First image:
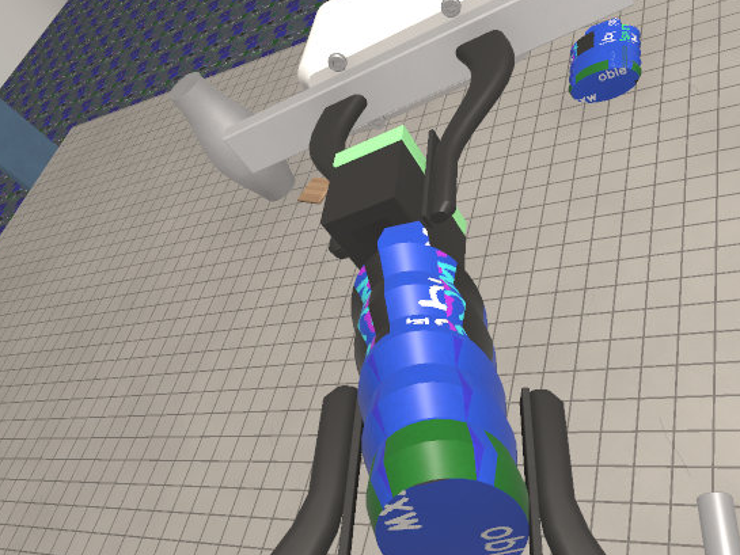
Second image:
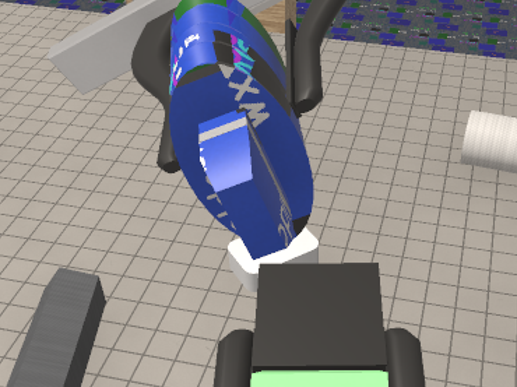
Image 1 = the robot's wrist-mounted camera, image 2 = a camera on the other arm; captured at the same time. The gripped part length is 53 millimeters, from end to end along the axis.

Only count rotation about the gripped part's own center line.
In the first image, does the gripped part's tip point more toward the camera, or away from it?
away
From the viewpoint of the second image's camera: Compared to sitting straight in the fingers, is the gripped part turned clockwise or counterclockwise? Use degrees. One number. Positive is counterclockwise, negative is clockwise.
-10
